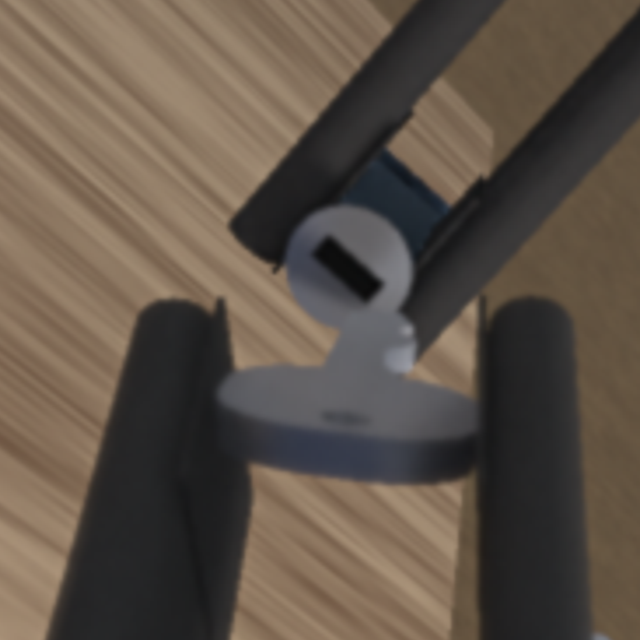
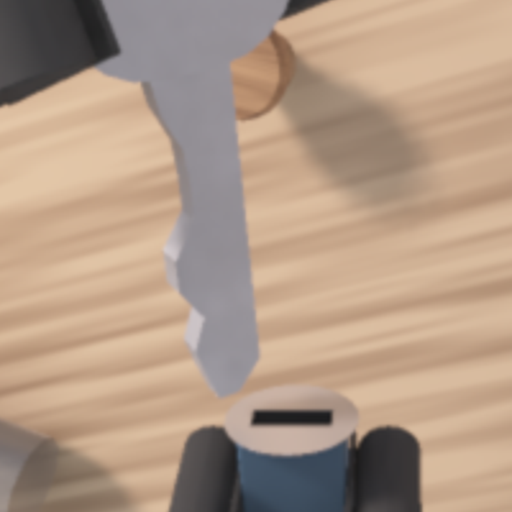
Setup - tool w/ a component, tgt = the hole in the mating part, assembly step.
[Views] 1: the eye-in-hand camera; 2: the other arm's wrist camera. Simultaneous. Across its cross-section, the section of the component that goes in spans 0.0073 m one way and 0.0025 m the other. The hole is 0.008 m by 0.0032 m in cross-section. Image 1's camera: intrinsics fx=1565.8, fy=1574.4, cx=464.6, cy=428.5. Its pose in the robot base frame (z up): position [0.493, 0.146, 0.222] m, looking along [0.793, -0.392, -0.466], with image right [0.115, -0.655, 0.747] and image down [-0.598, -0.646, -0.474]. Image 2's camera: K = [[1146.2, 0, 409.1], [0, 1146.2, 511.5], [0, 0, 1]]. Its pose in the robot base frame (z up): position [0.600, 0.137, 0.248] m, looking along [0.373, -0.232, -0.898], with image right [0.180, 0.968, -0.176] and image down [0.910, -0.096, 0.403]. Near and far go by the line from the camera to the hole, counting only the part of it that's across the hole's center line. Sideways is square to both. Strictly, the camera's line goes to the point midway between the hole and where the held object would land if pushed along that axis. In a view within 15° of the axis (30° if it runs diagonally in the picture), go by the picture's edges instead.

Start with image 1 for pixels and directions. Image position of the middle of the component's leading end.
(387, 322)

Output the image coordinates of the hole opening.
(348, 269)

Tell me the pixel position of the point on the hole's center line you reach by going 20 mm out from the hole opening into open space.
(310, 322)

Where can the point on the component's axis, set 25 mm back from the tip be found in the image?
(367, 374)

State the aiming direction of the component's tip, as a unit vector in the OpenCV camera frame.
[0.02, -0.25, 0.97]

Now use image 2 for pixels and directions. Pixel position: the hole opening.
(292, 418)

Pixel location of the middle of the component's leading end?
(223, 388)

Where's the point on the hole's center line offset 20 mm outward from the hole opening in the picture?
(278, 224)

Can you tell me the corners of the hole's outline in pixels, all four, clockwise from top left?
(253, 410), (333, 410), (331, 427), (249, 427)

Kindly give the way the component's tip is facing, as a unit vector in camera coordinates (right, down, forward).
[-0.01, 0.73, 0.68]

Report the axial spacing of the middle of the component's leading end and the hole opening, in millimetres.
3 mm

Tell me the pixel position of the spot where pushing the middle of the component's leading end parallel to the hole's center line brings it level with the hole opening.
(226, 415)

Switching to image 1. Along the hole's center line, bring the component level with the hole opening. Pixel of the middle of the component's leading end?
(391, 314)

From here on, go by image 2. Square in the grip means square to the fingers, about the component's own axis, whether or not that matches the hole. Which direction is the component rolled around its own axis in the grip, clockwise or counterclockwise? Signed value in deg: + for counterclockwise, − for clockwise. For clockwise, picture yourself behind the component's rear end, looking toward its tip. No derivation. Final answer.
-8

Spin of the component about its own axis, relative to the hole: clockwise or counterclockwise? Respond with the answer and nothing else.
Counterclockwise

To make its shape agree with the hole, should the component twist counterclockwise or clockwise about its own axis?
Clockwise

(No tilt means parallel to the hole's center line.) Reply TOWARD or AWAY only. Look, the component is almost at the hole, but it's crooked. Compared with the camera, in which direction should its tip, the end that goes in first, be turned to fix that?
TOWARD

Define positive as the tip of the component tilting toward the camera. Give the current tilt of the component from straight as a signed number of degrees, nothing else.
-7

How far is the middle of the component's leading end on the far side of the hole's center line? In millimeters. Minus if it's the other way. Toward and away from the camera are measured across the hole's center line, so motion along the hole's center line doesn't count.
2

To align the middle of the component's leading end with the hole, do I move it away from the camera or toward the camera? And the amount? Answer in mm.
Toward, 2 mm
